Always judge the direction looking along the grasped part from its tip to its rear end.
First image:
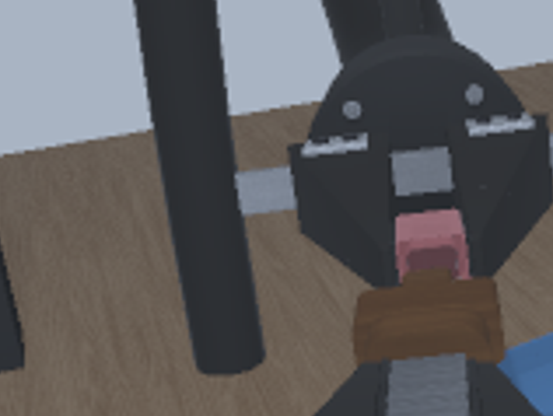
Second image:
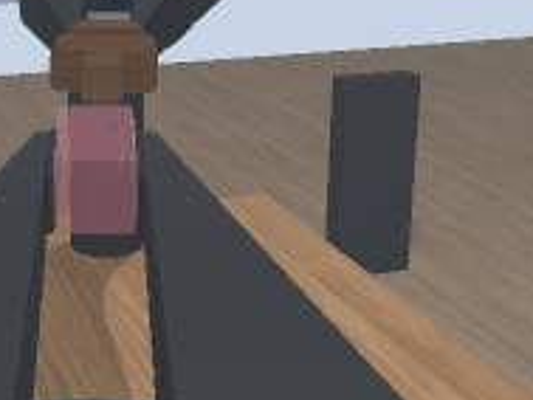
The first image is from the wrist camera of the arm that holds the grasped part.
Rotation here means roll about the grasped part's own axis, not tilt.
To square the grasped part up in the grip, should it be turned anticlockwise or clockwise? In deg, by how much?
Anticlockwise, 7.2°
